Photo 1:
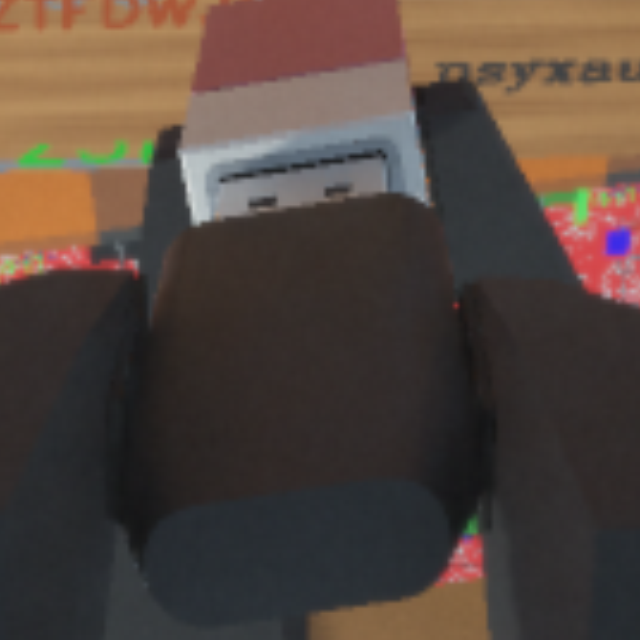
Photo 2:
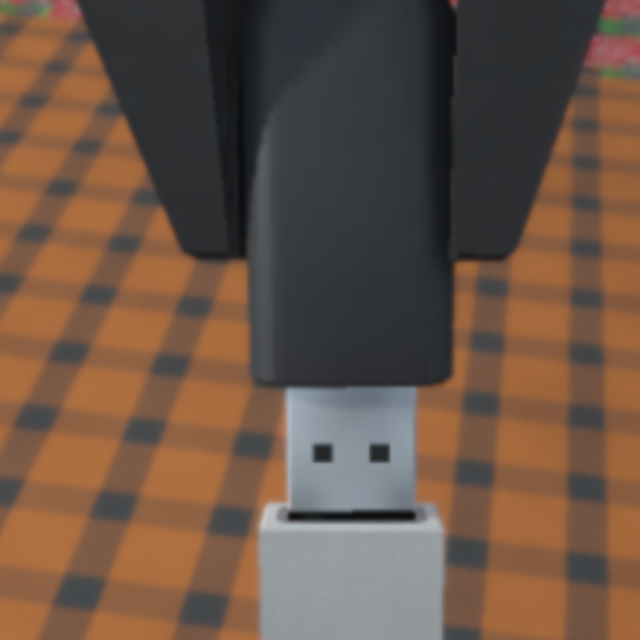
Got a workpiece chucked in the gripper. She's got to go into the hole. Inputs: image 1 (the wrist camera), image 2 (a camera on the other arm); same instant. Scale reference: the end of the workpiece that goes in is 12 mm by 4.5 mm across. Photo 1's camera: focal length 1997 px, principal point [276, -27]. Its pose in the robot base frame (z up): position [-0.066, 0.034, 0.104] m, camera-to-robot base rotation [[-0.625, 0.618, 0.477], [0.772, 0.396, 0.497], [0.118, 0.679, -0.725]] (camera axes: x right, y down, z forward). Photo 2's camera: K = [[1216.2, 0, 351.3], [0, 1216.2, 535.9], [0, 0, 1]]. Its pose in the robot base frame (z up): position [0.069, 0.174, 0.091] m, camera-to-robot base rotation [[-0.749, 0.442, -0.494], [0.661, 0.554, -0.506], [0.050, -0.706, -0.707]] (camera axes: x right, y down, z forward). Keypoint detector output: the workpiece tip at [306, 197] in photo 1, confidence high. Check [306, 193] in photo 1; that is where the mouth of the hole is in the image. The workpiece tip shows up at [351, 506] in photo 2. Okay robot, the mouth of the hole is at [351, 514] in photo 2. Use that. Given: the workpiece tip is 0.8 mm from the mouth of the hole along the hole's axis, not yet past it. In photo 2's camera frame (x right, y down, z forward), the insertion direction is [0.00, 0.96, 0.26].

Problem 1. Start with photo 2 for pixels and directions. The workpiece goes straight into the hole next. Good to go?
Yes. It's lined up and straight, so guide it straight in.
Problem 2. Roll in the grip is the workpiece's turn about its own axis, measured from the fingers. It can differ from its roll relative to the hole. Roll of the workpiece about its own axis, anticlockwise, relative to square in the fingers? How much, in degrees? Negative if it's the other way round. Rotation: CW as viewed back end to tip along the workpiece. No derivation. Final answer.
11
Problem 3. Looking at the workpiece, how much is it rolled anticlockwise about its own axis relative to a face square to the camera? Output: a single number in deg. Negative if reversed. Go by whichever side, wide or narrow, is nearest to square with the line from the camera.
0
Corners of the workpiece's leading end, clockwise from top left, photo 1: [219, 181], [384, 154], [394, 213], [230, 240]
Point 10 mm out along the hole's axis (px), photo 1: [305, 246]
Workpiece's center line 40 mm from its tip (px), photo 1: [299, 469]
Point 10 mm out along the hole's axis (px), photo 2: [351, 411]
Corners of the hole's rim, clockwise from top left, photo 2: [288, 508], [414, 508], [416, 520], [286, 520]
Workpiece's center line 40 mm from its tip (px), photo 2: [350, 60]
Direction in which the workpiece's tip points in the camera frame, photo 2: [0.00, 0.96, 0.26]
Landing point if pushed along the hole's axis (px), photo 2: [351, 514]
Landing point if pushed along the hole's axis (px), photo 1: [307, 193]
